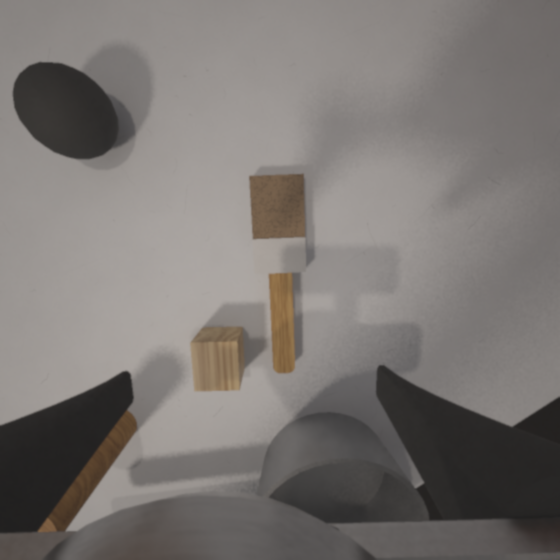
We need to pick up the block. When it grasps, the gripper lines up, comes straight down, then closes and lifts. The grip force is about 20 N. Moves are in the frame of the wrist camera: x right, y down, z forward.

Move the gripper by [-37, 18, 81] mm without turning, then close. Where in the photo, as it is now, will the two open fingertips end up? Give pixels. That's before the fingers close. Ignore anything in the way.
[144, 365] and [284, 361]

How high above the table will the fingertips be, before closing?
34 mm

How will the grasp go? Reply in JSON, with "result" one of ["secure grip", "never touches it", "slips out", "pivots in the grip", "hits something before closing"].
{"result": "never touches it"}

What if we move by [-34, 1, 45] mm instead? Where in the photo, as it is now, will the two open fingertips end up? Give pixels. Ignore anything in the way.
[116, 357] and [289, 353]

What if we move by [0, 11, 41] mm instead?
[173, 375] and [349, 371]

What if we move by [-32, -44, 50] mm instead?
[126, 278] and [293, 274]

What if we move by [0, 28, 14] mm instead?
[149, 435] and [365, 430]
